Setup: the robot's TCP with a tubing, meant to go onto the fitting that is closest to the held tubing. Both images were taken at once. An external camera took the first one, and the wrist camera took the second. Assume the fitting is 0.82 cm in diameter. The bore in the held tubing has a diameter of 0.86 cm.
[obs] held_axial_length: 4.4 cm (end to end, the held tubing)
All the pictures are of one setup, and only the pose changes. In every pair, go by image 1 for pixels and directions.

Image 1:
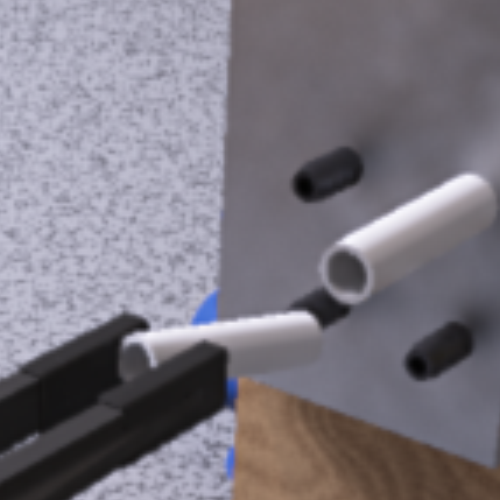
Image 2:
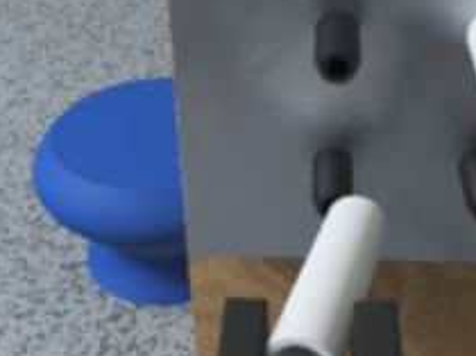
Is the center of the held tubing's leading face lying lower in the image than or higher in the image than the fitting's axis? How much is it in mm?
lower, 3.7 mm
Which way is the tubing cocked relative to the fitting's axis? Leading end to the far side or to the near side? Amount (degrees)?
near side, 3°
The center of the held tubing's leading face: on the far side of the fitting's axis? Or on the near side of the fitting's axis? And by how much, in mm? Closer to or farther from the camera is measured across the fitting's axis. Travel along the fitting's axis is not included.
near side, 2.8 mm
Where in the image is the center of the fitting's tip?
[295, 323]
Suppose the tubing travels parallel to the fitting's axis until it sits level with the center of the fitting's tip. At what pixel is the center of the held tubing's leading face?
[313, 334]
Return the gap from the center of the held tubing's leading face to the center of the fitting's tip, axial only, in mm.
3.3 mm

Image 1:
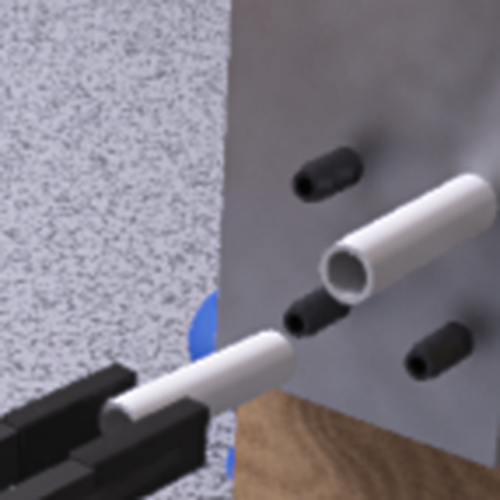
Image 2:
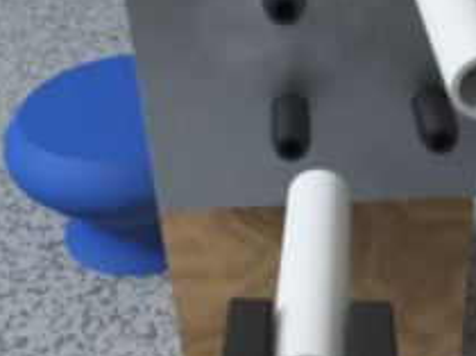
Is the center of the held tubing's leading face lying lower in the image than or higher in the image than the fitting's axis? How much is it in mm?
lower, 3.9 mm
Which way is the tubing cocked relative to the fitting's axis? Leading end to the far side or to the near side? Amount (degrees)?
near side, 3°
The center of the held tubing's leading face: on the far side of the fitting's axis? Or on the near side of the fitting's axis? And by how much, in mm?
near side, 2.8 mm
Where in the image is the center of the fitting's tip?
[295, 323]
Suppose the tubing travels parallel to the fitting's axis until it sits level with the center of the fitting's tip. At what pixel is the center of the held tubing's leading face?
[314, 335]
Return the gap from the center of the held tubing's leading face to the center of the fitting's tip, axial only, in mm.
13.5 mm

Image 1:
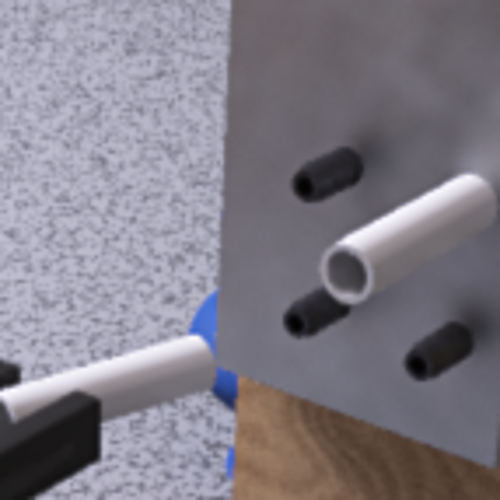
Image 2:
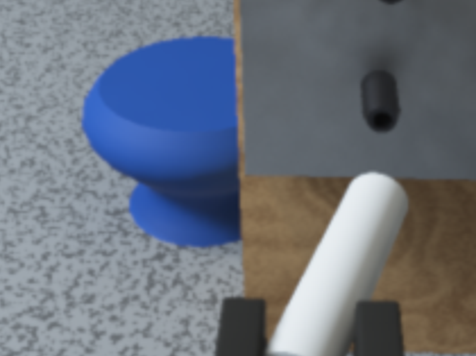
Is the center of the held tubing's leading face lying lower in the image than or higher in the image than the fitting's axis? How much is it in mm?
higher, 2.4 mm
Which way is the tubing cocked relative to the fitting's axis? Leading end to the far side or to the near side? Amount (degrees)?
near side, 15°
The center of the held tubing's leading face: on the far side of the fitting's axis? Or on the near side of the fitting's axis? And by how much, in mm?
far side, 0.9 mm
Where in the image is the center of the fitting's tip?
[295, 323]
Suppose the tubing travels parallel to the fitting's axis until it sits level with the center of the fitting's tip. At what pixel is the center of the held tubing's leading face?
[286, 314]
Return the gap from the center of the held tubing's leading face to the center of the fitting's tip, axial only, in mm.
28.8 mm
